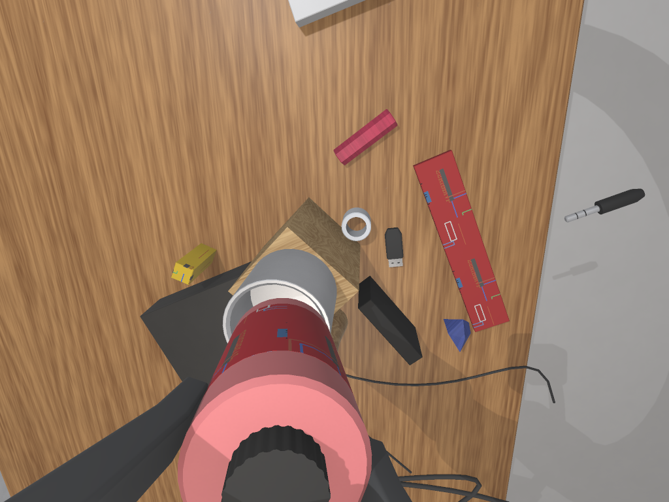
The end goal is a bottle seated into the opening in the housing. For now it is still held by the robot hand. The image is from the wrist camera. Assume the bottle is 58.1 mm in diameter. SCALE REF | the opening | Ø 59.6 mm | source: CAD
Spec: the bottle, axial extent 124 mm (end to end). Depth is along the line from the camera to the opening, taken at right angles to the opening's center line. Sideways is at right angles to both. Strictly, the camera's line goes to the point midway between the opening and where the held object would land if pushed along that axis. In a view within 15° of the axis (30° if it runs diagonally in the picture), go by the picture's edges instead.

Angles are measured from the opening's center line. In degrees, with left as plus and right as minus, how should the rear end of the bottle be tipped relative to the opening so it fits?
+5°
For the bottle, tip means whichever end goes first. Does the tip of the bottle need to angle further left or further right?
Further right
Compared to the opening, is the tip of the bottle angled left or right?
Left.
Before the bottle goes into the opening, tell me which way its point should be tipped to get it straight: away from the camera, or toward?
Toward
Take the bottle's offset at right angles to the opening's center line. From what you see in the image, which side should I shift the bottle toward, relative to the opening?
The left
